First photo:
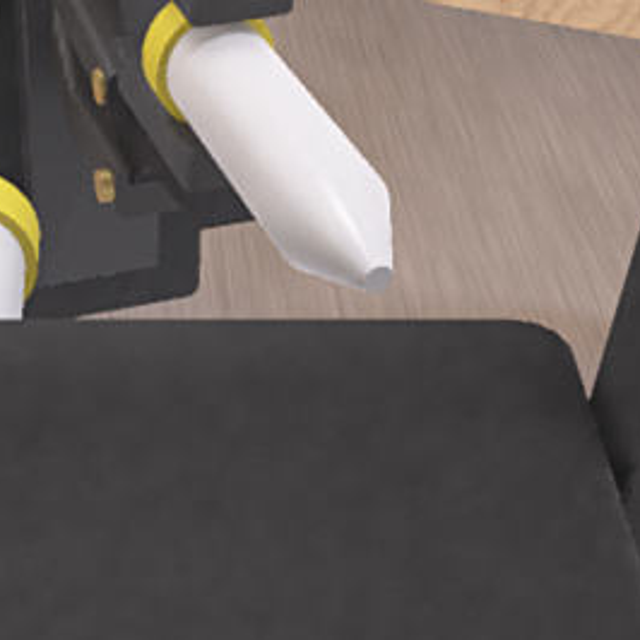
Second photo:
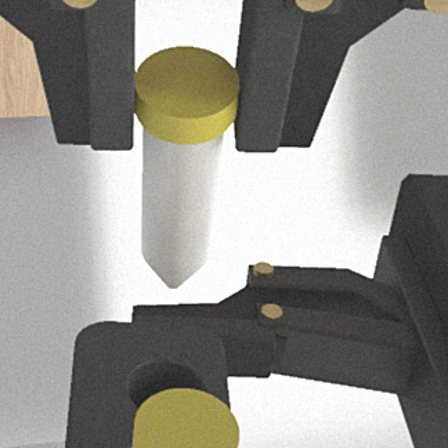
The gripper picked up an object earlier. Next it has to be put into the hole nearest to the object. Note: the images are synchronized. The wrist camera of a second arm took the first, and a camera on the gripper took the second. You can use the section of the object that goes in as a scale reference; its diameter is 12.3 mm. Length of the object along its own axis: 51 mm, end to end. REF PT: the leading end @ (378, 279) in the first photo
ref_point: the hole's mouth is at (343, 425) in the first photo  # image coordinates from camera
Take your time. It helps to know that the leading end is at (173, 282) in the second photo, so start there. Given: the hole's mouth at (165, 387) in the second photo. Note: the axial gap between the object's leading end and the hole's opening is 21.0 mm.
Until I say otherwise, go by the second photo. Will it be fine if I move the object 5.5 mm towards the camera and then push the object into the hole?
No. Swing the object's back end 17 deg away from the camera, pivoting on its leading end. Then make that move, and slide it straight in.
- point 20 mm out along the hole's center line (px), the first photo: (322, 285)
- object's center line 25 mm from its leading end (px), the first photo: (282, 153)
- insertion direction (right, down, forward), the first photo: [0.00, 0.74, -0.67]
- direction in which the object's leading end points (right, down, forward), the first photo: [0.30, 0.67, -0.68]
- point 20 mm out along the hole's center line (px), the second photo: (174, 307)
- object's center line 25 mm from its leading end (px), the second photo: (178, 197)
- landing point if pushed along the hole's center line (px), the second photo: (164, 366)
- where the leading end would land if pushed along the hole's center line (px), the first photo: (406, 426)
